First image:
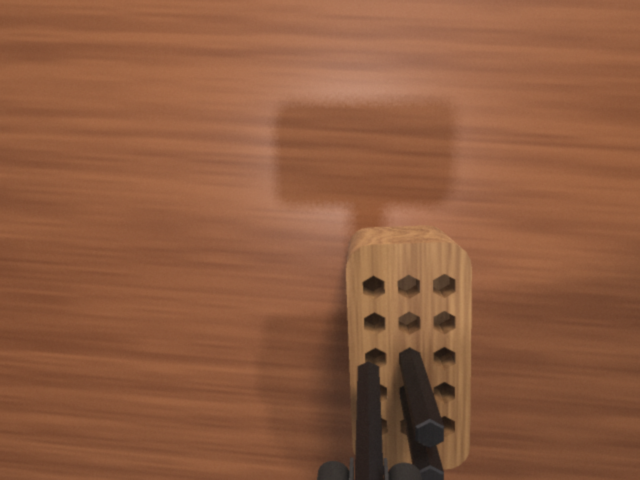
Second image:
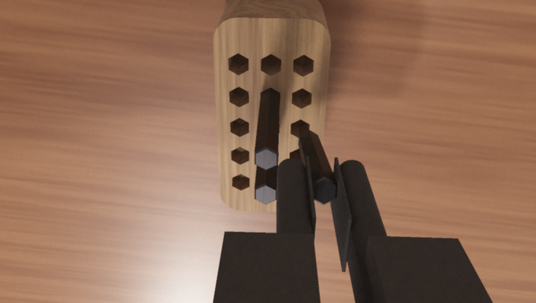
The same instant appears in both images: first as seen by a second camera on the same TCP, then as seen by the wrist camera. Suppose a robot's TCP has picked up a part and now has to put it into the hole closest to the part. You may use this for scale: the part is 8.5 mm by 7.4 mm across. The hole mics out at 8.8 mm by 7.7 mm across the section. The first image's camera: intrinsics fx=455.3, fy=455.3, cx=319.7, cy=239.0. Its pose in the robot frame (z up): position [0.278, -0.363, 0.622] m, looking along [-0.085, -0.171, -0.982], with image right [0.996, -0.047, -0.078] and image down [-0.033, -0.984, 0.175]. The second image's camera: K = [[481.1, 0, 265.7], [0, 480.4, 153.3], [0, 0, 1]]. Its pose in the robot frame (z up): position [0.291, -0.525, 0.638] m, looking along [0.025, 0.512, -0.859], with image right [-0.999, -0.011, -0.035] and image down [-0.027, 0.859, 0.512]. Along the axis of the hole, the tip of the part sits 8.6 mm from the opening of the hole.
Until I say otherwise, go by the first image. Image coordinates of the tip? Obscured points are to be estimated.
(368, 370)
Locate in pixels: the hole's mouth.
(375, 359)
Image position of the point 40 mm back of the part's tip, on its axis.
(369, 471)
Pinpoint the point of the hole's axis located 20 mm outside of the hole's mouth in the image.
(378, 386)
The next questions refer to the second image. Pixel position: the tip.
(307, 139)
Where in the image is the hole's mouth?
(300, 129)
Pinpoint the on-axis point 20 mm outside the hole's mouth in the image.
(301, 154)
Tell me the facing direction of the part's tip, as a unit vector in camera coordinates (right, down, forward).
[0.00, -0.28, 0.96]
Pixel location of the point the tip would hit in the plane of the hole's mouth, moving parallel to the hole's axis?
(307, 129)
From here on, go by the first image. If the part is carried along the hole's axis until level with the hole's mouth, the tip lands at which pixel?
(367, 359)
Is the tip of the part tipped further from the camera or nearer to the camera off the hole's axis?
Nearer
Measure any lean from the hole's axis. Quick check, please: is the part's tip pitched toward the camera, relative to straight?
Yes
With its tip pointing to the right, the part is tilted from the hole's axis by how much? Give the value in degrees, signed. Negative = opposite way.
+2
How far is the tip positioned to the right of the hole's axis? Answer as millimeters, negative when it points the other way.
-2.8
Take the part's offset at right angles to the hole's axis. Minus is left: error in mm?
-2.8 mm
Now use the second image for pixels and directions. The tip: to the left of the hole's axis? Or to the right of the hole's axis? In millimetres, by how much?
Right, 2.8 mm
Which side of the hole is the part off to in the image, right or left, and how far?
Right, 2.8 mm
